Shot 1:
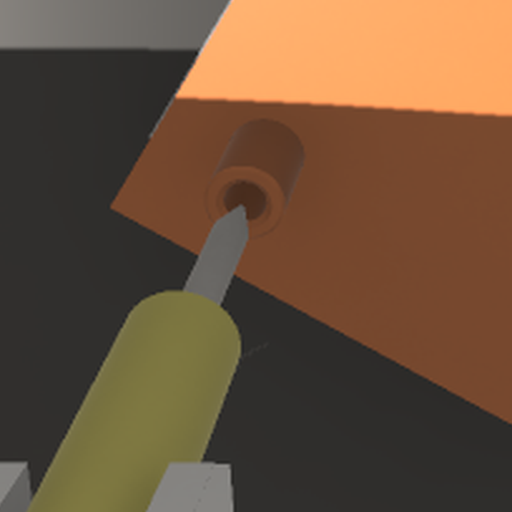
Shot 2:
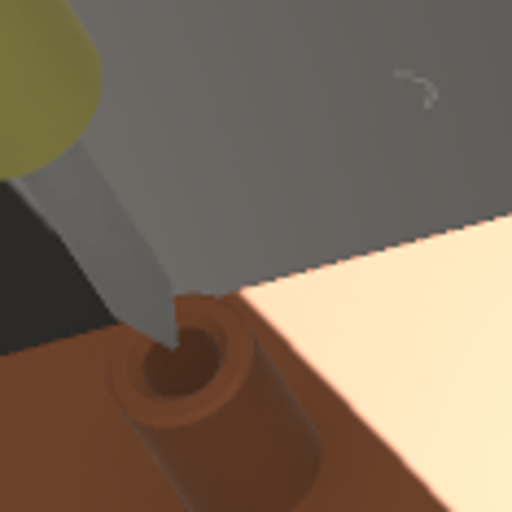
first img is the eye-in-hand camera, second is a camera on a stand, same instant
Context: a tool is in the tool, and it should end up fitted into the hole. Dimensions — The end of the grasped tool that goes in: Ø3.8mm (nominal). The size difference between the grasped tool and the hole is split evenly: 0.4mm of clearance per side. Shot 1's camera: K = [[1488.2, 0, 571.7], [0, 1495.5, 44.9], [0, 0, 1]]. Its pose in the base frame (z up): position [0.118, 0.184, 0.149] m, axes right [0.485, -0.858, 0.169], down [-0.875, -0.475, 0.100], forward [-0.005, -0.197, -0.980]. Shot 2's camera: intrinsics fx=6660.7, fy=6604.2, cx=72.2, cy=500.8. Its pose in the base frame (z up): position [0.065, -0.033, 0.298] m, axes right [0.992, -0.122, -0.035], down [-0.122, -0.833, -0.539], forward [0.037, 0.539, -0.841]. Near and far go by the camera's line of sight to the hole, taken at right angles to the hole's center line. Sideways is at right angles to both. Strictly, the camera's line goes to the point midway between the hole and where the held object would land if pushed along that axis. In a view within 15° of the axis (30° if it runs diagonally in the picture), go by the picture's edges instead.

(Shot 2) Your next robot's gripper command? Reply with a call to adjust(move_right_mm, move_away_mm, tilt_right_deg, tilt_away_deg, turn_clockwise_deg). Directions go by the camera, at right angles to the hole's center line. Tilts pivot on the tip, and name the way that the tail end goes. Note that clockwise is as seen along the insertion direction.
adjust(-0.2, 0.0, 0, 0, 0)
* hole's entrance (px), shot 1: (243, 204)
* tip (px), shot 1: (241, 207)
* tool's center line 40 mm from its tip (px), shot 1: (141, 434)
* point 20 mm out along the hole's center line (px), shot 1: (200, 301)
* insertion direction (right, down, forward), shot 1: [0.00, -0.36, 0.93]
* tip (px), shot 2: (173, 344)
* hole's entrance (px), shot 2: (177, 356)
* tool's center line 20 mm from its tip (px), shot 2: (50, 159)
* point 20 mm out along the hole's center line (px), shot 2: (54, 171)
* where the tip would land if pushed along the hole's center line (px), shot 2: (179, 354)
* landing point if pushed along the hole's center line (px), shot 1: (243, 202)
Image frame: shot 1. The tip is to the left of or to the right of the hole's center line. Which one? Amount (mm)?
left, 0.1 mm
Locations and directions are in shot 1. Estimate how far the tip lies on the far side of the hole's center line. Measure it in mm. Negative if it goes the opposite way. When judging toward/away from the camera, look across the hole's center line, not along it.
-0.2
